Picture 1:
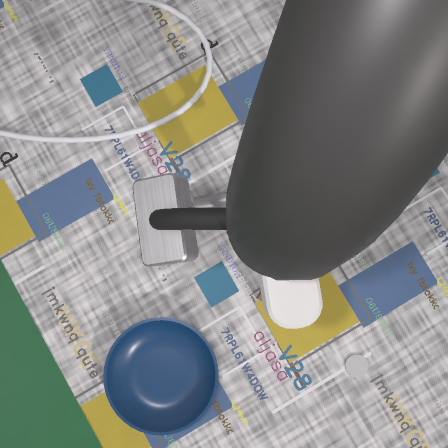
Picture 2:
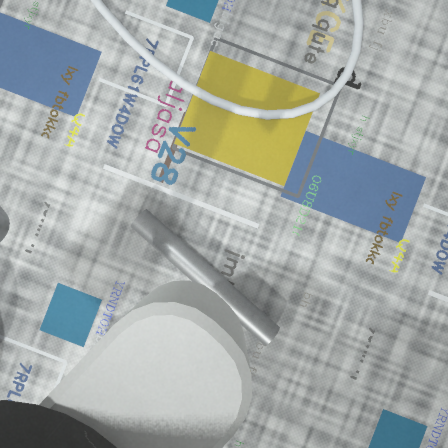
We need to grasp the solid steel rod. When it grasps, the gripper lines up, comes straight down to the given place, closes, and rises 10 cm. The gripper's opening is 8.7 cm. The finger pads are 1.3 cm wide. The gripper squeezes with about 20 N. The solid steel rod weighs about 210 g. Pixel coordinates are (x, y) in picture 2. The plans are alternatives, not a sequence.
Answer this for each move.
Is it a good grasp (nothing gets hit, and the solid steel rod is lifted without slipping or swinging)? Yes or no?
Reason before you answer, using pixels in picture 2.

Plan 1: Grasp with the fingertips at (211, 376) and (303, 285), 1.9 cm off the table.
Way in: clear.
Between the pads: nothing. They close 0.2 cm short of it.
Answer: No

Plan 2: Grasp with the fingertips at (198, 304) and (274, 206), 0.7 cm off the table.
Way in: clear.
The fingers overlap it by 0.9 cm from their tips.
Width at the pads: 1.8 cm
Once gripped, the pads press on it head-on.
Weight: about 210 g
Center of mass: (205, 276), 0.8 cm horizontally from the middle of where it's gripped
The pads can hold that.
Answer: Yes

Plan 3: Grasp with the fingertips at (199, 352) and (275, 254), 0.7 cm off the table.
Way in: clear.
The fingers overlap it by 1.0 cm from their tips.
Width at the pads: 1.7 cm
Once gripped, the pads press on it head-on.
Weight: about 210 g
Center of mass: (205, 276), 2.9 cm horizontally from the middle of where it's gripped
The pads can hold that.
Answer: Yes
